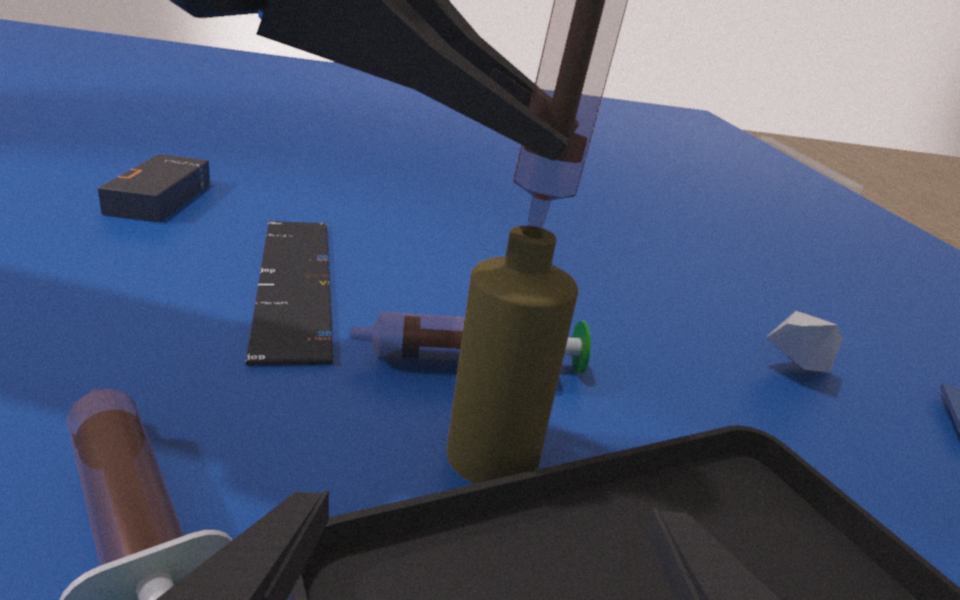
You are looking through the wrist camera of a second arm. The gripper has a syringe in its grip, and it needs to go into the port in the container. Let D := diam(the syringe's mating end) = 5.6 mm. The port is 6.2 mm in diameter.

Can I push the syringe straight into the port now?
No. Tilt the syringe's top 3° to the left and 5° nearer to the camera, pivoting on its tip. Shift the syringe 5 mm nearer to the camera. Then push it straight in.
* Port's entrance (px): [533, 233]
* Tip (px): [535, 225]
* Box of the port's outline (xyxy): [522, 229, 544, 238]
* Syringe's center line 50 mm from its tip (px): [581, 36]
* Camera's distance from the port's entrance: 17.7 cm
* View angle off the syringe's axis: 75°
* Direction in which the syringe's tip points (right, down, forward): [-0.20, 0.90, 0.38]
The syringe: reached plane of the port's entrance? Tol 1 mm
Yes
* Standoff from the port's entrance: 1 mm
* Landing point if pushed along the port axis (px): [534, 227]
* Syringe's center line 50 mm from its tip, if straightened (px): [570, 35]
